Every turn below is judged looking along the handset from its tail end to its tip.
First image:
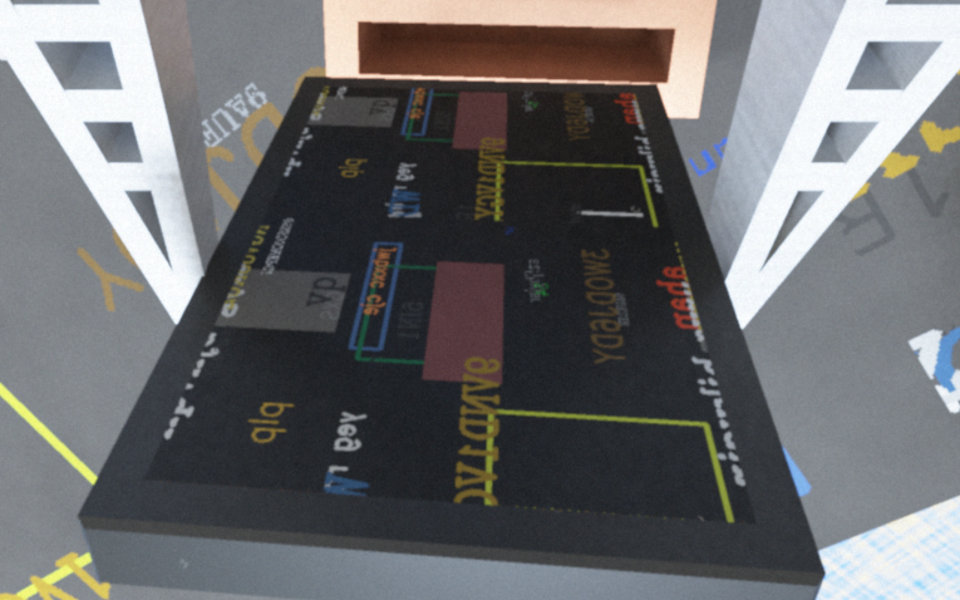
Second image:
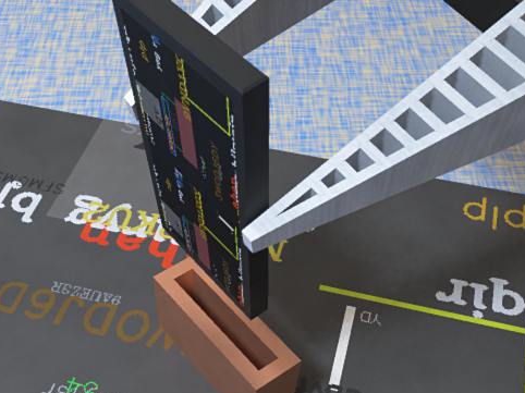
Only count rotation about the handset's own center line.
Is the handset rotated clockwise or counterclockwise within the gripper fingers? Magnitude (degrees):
1.2° counterclockwise

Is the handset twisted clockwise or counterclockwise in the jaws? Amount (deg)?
1.2° counterclockwise
